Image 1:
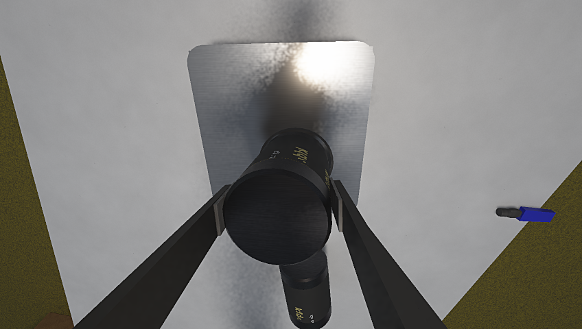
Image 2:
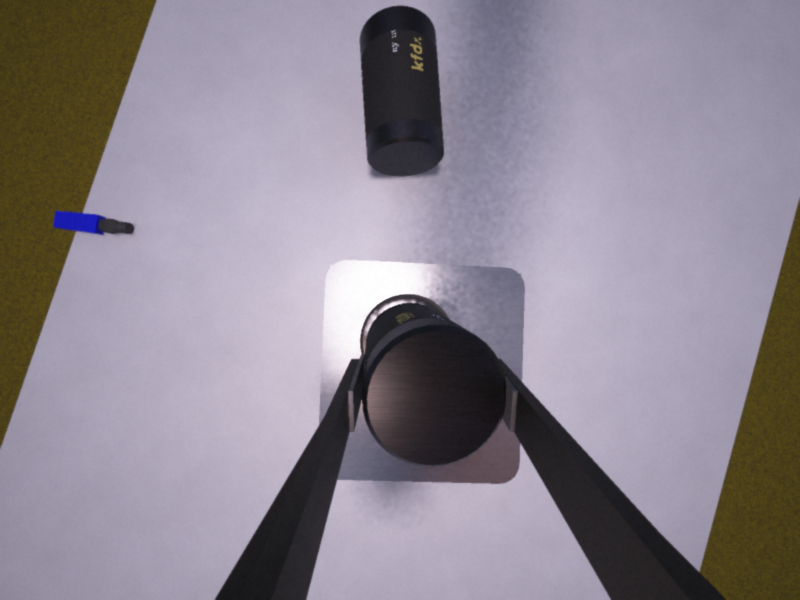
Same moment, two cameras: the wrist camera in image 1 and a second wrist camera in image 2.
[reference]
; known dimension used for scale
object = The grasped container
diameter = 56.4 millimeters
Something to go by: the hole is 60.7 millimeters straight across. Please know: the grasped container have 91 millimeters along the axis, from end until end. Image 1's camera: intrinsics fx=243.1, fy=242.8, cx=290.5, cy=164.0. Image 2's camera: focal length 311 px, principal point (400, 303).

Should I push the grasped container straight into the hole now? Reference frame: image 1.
Not yet. Tilt the grasped container's back end 4.7° right and 6.5° away from the camera, pivoting on its leading end. Shift the grasped container 0.2 cm away from the camera. Then push it straight in.
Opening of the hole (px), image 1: (295, 163)
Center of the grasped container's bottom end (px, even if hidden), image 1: (295, 163)
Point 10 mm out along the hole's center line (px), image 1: (295, 168)
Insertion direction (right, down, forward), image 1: [0.05, -0.44, 0.90]
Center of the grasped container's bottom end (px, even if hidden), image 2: (408, 344)
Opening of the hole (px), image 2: (407, 341)
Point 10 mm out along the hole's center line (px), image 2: (408, 342)
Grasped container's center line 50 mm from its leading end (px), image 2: (420, 367)
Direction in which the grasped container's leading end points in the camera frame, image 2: [-0.09, -0.10, 0.99]
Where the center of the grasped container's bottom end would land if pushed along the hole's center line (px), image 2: (407, 343)
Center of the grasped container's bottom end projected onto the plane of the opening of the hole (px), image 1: (295, 161)
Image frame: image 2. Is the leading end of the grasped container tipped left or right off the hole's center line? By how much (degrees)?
Left, 3.8°
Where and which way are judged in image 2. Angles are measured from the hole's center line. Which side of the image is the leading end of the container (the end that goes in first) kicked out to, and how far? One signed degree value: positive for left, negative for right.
3.8°
